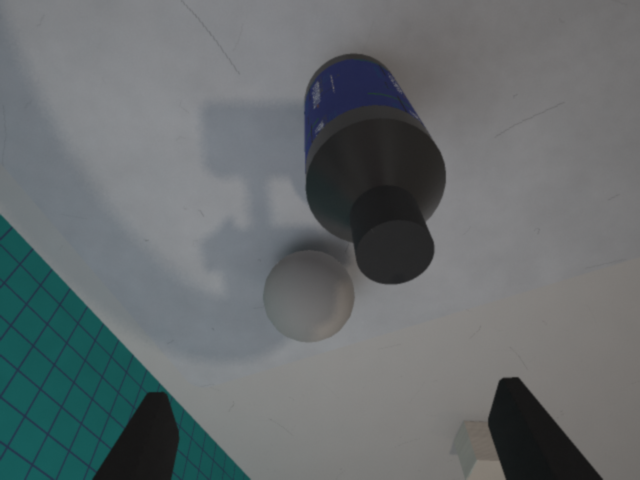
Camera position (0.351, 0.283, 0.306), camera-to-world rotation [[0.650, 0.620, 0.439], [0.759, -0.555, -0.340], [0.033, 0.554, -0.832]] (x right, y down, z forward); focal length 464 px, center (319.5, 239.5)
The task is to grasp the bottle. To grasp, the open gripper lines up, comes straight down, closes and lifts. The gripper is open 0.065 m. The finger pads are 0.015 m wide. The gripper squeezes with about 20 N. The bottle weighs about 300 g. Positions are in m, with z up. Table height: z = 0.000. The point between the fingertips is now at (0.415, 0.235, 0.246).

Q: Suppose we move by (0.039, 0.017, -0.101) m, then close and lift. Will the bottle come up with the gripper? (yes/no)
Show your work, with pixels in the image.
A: Open fingertips: (332, 225) and (491, 219)
Their height above the table: 0.145 m
Way in: clear.
The fingers overlap it by 0.028 m from their tips.
Width at the pads: 0.032 m
Once gripped, the pads press on it head-on.
Weight: about 300 g
Center of mass: (363, 144), 0.004 m horizontally from the middle of where it's gripped
The pads can hold that.
Answer: yes

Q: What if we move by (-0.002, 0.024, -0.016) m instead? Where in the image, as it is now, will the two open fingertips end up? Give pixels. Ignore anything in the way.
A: (255, 295) and (560, 283)

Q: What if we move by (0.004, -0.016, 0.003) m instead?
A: (138, 468) and (444, 454)

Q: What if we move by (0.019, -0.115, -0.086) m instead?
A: (86, 377) and (228, 371)

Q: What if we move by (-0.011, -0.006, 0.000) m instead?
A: (107, 398) and (439, 385)
